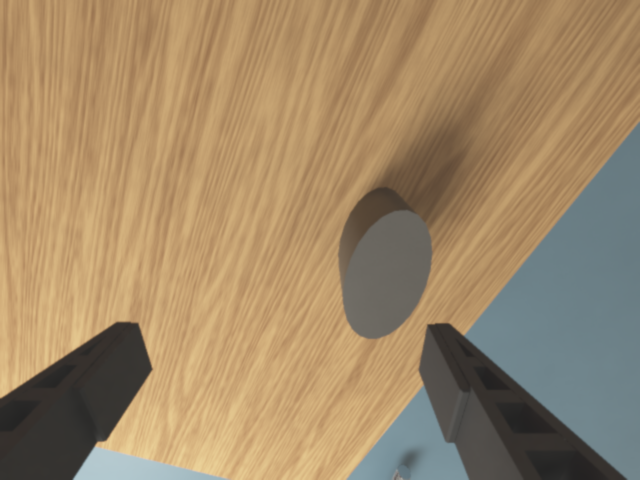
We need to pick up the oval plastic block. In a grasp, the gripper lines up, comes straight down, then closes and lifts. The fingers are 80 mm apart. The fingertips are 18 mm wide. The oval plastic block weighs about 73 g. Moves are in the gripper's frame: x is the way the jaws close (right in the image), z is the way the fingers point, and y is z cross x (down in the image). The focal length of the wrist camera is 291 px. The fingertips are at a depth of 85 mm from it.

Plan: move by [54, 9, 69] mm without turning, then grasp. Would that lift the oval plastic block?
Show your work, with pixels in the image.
Open fingertips: [326, 262] and [479, 263]
Their height above the table: 20 mm
Way in: clear.
The fingers overlap it by 20 mm from their tips.
Width at the pads: 37 mm
Once gripped, the pads press on it head-on.
Weight: about 73 g
Center of mass: [378, 260], 1 mm horizontally from the middle of where it's gripped
The pads can hold that.
Answer: Yes.

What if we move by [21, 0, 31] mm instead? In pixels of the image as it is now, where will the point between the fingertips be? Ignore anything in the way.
[348, 287]

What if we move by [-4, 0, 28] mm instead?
[281, 292]

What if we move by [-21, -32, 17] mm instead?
[216, 222]

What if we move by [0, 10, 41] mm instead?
[296, 294]

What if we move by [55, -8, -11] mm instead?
[500, 353]

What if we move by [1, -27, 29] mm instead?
[292, 223]

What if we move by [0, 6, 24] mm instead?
[292, 311]

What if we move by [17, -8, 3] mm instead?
[344, 319]
